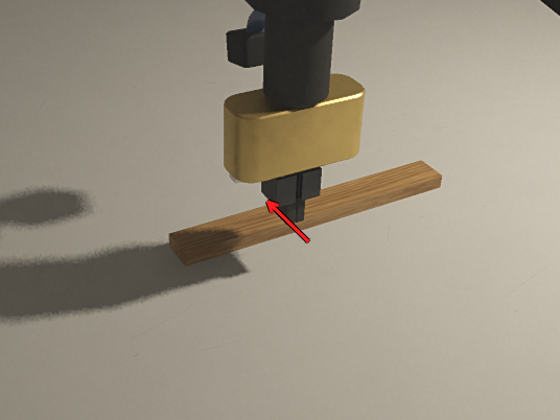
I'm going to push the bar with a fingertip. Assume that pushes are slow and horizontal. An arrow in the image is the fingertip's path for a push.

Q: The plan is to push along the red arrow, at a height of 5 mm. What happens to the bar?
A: It slides, and turns clockwise by about 25° (seen from above).
